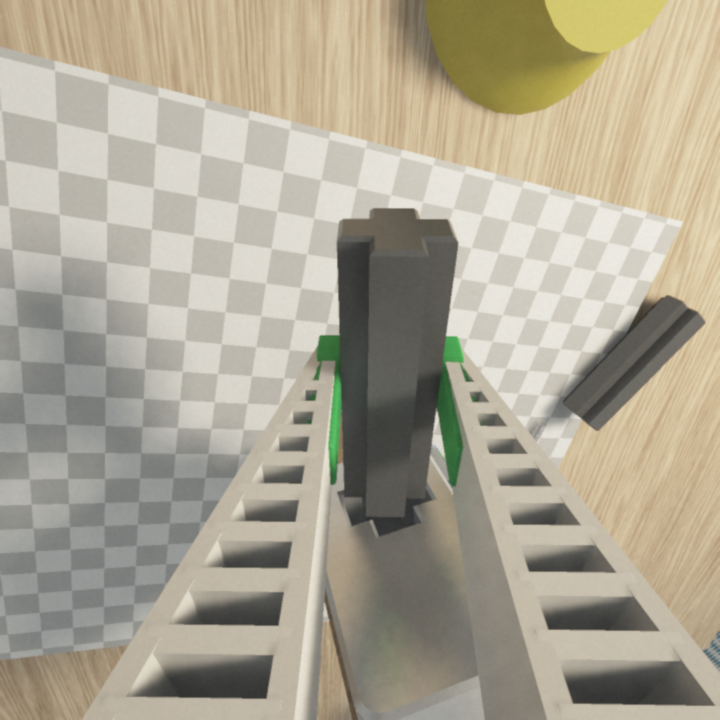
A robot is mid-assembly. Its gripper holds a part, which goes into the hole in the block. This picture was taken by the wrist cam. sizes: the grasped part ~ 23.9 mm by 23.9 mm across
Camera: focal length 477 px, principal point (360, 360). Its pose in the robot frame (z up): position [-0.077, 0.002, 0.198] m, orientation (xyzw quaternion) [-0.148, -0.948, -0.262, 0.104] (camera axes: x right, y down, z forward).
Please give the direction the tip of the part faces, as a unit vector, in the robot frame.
[0.20, 0.97, -0.14]
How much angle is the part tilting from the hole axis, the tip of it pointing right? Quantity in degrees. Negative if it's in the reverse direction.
-7
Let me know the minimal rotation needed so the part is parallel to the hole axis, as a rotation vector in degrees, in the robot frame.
[8, -1, 6]
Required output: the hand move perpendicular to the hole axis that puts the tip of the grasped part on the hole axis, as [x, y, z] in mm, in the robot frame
[-0.1, 0.0, 0.0]
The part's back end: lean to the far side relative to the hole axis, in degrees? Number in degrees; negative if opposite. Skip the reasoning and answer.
-7
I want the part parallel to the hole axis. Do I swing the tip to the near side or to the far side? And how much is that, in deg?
near side, 7°
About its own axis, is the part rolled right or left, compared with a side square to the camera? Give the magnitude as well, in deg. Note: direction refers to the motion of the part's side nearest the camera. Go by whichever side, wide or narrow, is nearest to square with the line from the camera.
right, 4°
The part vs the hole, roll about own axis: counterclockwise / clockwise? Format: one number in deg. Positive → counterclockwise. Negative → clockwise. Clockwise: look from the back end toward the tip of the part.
-17
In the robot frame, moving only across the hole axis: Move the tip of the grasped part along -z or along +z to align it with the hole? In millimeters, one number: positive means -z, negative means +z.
0.0
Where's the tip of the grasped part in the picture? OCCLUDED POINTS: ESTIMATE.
(383, 485)
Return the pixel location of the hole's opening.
(385, 495)
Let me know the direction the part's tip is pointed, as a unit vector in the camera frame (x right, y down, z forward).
[0.00, 0.80, 0.60]
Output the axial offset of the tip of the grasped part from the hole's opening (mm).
4.6 mm
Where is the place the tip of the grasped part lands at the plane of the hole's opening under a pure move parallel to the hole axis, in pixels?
(385, 495)
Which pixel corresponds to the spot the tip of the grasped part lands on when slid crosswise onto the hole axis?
(383, 484)
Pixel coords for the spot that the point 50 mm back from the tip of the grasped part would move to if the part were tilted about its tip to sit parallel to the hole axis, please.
(363, 344)
